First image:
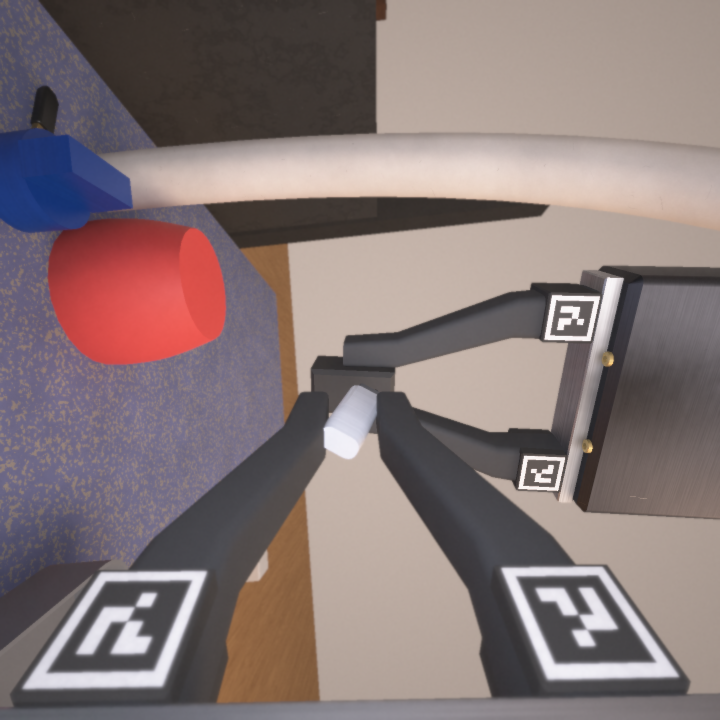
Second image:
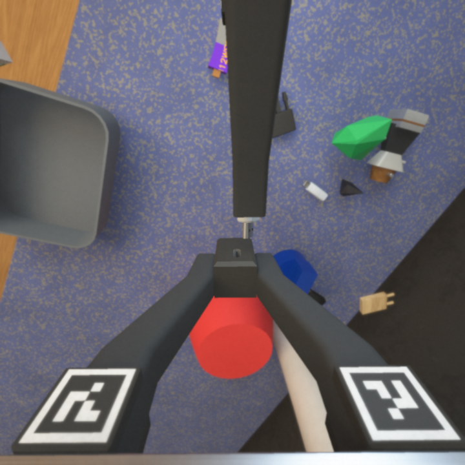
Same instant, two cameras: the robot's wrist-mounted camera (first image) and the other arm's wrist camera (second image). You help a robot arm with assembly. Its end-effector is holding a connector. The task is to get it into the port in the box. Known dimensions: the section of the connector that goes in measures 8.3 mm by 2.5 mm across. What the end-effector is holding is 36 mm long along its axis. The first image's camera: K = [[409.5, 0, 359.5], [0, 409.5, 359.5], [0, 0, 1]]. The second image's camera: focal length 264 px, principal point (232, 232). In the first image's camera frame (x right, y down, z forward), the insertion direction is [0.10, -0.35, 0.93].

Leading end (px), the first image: (370, 390)
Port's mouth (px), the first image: (366, 393)
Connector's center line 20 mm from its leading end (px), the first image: (354, 416)
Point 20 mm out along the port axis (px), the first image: (361, 419)
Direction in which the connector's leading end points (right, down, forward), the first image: [0.25, -0.31, 0.92]
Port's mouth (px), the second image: (237, 252)
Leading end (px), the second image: (247, 237)
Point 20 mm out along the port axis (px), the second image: (236, 208)
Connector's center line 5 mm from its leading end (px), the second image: (248, 225)
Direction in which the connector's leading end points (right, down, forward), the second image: [-0.02, 0.99, 0.17]
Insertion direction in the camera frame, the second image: [0.01, 0.95, 0.32]
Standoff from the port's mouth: 7.7 mm
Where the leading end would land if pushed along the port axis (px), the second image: (247, 254)
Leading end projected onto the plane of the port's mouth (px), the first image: (371, 381)

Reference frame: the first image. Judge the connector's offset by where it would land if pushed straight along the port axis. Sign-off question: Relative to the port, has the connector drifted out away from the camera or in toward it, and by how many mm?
In toward the camera, 4.8 mm

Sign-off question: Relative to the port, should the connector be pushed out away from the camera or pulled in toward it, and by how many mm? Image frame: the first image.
Out away from the camera, 4.8 mm

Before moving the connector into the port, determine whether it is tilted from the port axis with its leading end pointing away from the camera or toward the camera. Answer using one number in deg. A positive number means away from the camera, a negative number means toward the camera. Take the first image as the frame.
0

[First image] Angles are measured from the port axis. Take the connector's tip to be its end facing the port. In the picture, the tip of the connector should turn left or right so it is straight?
left

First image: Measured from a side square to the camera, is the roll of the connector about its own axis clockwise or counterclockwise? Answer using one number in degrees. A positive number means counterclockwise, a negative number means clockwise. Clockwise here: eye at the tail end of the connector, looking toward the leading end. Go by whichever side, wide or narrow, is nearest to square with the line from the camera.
3

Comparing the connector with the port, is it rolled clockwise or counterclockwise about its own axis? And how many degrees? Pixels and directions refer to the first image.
24° clockwise

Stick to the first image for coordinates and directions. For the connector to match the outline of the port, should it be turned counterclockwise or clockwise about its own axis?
Counterclockwise

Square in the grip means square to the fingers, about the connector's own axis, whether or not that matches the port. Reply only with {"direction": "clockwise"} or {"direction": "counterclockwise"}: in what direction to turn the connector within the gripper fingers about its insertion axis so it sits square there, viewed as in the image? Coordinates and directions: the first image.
{"direction": "counterclockwise"}

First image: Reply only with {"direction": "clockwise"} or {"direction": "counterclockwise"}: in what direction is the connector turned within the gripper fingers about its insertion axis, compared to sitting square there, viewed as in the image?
{"direction": "clockwise"}

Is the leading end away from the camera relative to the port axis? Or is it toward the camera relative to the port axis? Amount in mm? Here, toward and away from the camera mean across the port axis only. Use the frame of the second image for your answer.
1.6 mm toward
